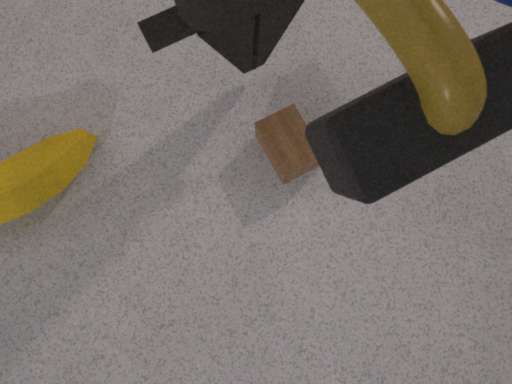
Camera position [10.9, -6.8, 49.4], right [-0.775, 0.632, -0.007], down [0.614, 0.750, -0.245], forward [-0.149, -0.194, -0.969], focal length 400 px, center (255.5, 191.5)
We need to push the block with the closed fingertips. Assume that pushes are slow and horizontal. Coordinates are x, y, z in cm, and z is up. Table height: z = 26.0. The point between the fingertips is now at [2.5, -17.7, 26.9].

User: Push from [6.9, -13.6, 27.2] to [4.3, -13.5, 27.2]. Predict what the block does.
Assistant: It slides, and turns clockwise by about 40° (seen from above).
